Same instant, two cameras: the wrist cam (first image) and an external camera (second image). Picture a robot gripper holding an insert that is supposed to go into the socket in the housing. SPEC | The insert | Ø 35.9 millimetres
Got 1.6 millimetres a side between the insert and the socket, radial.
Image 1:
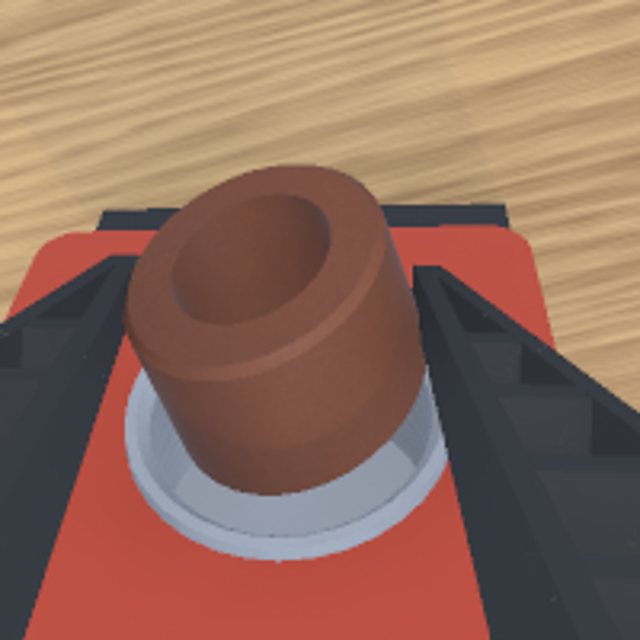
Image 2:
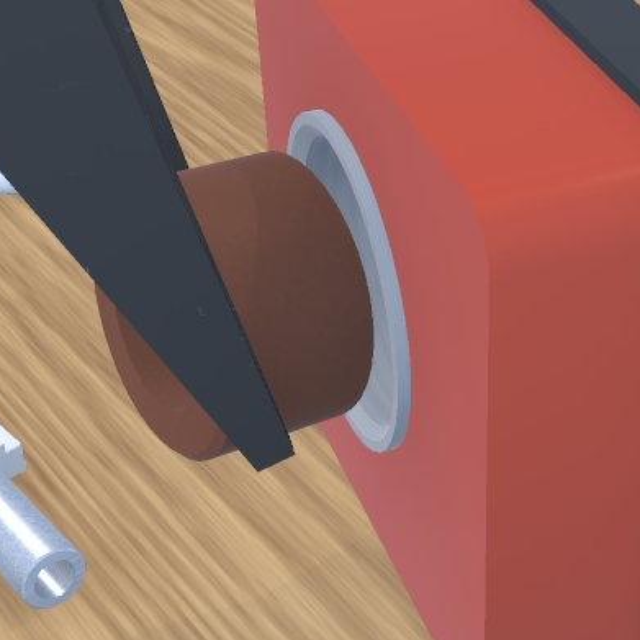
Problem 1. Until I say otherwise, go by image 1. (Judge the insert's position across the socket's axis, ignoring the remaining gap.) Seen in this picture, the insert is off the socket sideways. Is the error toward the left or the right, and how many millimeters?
Toward the right, 1.7 mm
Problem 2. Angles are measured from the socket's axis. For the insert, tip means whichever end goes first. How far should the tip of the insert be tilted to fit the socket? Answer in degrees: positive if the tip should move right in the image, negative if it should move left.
-15°
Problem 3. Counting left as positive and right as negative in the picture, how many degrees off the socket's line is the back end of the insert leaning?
15°
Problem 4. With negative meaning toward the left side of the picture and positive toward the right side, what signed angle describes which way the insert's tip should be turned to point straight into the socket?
-15°
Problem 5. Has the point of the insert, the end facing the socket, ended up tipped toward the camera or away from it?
Away from it
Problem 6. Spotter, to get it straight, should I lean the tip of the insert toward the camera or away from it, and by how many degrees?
Toward the camera, 5°
